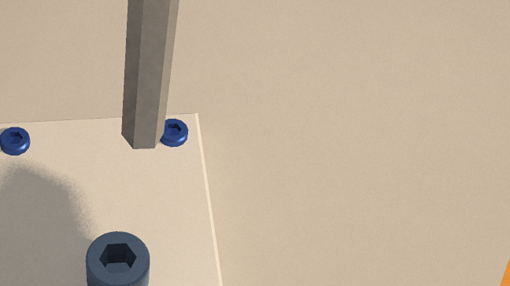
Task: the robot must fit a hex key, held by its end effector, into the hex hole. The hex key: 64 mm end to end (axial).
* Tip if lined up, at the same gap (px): x=118, y=140
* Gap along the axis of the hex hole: 34 mm
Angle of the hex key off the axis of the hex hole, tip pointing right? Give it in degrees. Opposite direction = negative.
-1
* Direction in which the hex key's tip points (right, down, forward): [-0.03, 0.55, 0.84]
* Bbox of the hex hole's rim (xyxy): [99, 243, 135, 273]
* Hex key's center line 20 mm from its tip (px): x=150, y=37
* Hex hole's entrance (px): x=117, y=258
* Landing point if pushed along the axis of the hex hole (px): x=137, y=253
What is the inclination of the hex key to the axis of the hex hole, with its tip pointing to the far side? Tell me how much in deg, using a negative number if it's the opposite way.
1
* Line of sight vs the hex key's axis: 35°
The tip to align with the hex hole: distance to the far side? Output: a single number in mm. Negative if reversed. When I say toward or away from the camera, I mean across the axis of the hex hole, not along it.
-1
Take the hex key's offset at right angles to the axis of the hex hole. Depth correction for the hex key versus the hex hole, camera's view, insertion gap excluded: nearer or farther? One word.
nearer
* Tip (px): x=142, y=135
